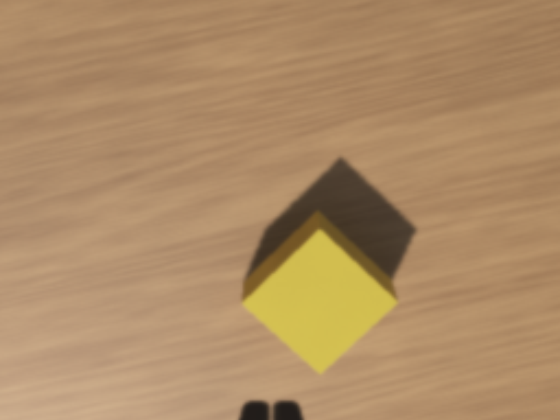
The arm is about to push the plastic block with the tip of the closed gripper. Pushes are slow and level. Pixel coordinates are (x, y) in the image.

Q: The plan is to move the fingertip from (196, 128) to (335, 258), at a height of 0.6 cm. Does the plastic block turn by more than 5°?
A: Yes
